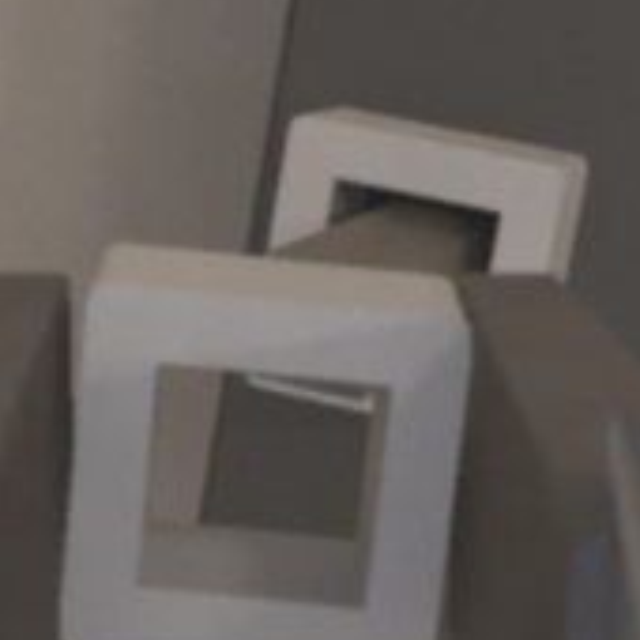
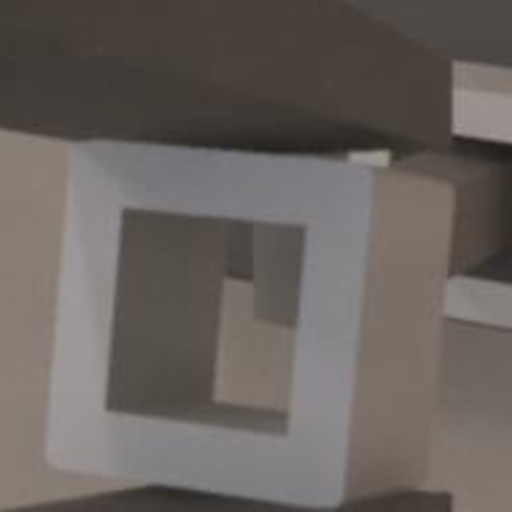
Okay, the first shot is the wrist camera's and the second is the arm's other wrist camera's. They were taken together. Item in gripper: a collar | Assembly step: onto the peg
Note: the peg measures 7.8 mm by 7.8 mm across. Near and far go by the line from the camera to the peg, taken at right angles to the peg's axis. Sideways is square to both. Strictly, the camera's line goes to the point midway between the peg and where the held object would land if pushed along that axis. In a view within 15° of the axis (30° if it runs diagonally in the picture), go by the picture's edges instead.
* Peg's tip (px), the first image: (312, 327)
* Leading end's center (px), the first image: (262, 428)
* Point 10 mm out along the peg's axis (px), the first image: (269, 351)
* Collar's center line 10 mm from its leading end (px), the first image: (262, 473)
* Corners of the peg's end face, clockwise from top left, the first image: (263, 253), (384, 279), (361, 402), (241, 374)
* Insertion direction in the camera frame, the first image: [0.27, -0.16, 0.95]
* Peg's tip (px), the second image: (300, 278)
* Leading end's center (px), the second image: (303, 320)
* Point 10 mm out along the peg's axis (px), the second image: (224, 314)
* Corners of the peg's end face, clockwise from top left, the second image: (253, 218), (349, 235), (346, 338), (253, 320)
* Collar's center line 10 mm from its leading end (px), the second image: (227, 320)
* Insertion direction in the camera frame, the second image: [0.34, -0.28, 0.90]
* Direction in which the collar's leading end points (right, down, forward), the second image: [0.29, -0.02, 0.96]
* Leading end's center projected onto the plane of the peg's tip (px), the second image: (361, 289)
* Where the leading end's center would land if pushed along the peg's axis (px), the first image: (298, 405)
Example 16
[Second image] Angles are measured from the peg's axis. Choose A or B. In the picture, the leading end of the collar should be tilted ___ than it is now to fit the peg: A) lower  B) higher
B
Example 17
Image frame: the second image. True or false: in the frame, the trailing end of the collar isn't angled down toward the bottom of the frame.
True
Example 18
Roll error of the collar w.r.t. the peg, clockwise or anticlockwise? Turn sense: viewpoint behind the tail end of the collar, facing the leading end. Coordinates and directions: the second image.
Anticlockwise
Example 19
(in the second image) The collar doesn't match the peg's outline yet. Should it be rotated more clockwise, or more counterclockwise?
It should be rotated more clockwise.
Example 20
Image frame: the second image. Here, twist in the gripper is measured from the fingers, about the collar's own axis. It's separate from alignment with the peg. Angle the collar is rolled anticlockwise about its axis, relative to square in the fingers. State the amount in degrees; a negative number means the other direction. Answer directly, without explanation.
-6
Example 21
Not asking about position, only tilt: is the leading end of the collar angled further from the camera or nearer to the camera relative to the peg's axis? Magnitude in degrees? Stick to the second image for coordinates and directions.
Further, 10 deg
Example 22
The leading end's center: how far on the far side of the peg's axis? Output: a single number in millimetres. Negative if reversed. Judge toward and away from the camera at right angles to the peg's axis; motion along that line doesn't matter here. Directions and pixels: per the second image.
-4.2
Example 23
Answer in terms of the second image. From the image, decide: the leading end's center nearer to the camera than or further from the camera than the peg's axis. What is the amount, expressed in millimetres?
Nearer, 4.2 mm
